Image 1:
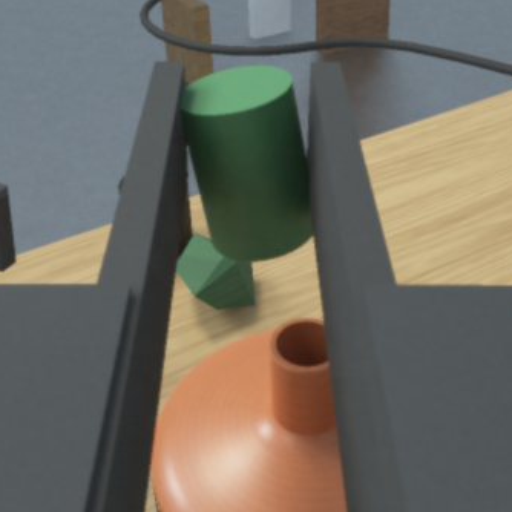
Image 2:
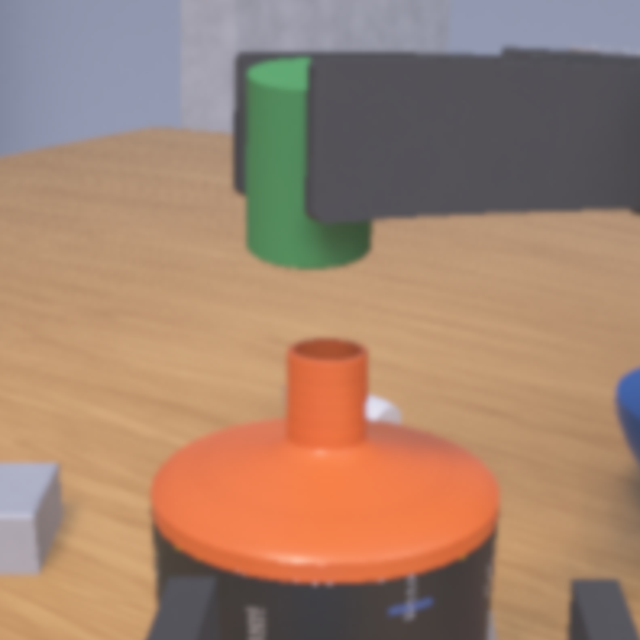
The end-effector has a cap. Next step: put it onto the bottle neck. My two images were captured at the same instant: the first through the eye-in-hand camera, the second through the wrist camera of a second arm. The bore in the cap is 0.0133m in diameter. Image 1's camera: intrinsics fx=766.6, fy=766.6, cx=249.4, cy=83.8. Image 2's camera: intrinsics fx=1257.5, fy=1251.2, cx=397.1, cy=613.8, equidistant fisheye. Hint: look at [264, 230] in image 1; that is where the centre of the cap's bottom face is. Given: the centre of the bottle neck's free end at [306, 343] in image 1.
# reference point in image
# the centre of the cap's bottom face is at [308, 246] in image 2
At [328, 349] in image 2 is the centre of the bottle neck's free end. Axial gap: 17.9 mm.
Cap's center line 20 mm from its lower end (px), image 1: [240, 118]
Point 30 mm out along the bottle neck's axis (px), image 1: [304, 186]
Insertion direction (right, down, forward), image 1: [0.04, 0.90, 0.43]
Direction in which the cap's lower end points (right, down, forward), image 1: [0.19, 0.91, 0.37]
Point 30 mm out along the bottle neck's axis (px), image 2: [332, 152]
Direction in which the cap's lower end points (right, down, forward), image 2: [-0.06, 0.77, 0.63]
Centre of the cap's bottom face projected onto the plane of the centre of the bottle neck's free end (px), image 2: [306, 367]
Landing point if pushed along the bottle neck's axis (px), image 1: [267, 316]
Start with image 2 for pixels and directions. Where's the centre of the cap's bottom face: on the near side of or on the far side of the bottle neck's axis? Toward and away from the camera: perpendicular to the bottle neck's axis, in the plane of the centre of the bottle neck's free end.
Near side
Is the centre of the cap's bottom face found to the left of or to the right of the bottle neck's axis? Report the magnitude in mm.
Left, 3.1 mm
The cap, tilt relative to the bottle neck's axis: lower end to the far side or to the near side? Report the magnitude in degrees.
Far side, 9°
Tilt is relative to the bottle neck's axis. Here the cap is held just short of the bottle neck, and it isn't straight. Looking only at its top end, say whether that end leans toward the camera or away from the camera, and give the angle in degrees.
Toward the camera, 9°
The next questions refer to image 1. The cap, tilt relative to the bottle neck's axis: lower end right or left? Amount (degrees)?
Right, 9°
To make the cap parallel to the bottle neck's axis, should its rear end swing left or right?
Right
